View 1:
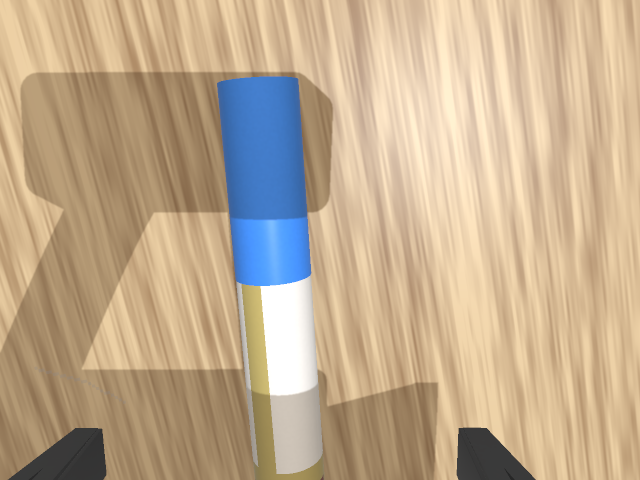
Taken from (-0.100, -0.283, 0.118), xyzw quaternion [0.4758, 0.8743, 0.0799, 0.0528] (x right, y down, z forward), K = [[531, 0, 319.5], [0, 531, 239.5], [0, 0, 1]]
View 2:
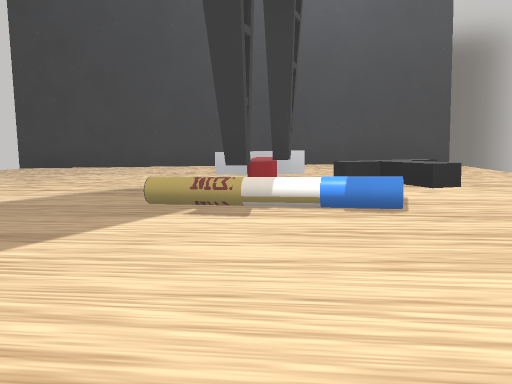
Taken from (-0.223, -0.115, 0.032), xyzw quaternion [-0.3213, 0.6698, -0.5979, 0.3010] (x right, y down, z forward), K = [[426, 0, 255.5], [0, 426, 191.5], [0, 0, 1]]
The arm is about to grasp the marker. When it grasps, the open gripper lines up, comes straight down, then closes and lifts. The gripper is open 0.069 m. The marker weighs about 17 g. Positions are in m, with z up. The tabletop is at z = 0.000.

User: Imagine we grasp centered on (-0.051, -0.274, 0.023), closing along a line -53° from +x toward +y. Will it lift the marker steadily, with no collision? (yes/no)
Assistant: no
